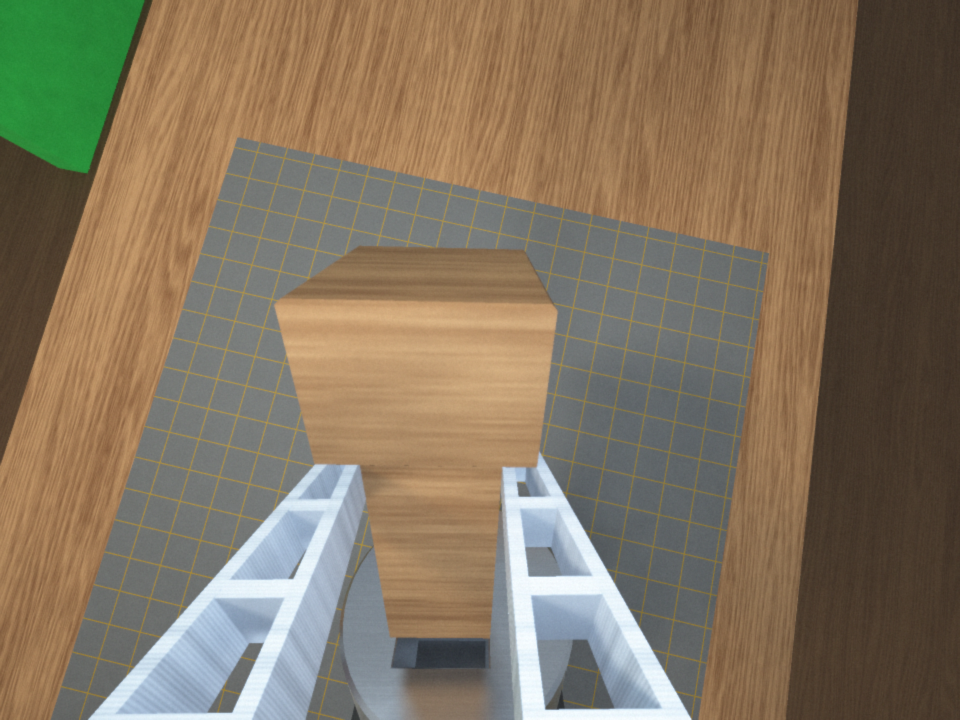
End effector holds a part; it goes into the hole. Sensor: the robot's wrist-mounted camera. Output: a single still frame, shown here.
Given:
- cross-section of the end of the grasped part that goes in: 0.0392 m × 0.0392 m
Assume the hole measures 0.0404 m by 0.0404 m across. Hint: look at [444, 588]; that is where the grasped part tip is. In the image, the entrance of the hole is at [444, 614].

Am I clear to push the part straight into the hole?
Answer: Yes. It's lined up and straight, so push it straight in.
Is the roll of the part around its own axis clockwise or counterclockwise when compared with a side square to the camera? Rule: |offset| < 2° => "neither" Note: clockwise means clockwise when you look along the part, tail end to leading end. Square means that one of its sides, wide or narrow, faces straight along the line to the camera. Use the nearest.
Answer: clockwise
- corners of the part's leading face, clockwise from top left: [409, 549], [485, 550], [486, 636], [393, 635]
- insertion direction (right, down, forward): [-0.01, 0.88, 0.47]
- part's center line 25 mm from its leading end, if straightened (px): [441, 552]
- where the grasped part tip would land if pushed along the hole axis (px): [445, 614]
